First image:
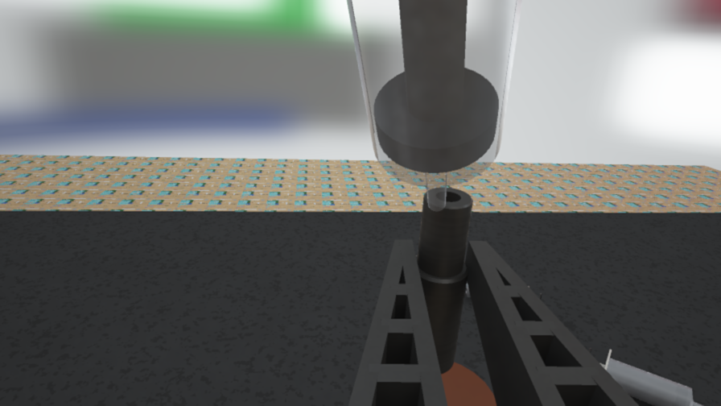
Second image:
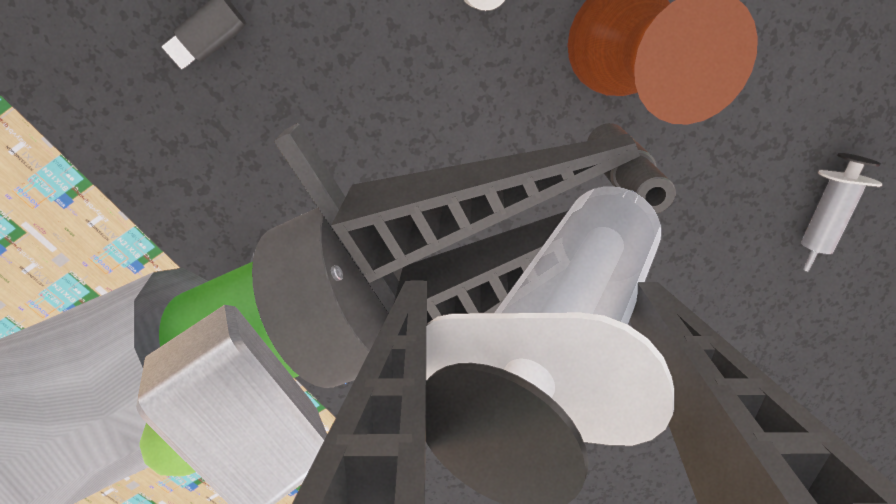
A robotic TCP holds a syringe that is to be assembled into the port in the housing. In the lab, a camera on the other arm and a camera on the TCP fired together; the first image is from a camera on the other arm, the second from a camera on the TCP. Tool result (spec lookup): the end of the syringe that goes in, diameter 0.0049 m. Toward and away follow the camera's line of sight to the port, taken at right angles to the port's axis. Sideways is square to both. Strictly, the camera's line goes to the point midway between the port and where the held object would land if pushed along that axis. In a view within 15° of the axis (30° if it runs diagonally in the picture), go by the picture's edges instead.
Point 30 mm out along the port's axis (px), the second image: x=700, y=245
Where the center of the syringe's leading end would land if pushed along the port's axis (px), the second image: x=629, y=195
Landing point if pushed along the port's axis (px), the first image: x=436, y=208
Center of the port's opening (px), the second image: x=655, y=196
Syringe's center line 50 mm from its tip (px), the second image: x=580, y=287
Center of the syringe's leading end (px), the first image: x=436, y=204
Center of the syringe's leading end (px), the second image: x=630, y=196
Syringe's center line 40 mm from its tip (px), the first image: x=433, y=51
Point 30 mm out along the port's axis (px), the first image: x=464, y=66
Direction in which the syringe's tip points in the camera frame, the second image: [0.46, -0.47, 0.75]
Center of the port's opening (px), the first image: x=448, y=196
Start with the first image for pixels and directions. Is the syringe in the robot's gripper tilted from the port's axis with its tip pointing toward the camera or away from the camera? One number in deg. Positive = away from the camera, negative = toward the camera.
29
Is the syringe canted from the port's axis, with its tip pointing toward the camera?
No
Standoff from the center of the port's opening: 1.1 mm
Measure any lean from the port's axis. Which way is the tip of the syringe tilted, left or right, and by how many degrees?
Right, 4 degrees
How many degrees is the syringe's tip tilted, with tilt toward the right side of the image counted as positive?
4°
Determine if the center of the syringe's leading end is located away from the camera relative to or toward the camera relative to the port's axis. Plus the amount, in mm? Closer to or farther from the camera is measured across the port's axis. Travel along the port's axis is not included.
Toward, 7.4 mm
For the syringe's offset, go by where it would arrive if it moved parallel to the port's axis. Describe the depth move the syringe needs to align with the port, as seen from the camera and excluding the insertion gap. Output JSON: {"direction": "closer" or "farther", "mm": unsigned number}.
{"direction": "farther", "mm": 7.4}
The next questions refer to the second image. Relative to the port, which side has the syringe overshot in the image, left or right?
Left
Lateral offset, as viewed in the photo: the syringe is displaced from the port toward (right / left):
Left
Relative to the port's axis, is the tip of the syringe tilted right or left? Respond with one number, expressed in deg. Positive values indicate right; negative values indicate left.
23
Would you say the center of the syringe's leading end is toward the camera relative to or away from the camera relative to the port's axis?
Toward
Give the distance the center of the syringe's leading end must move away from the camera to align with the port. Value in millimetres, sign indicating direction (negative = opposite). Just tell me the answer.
5.7
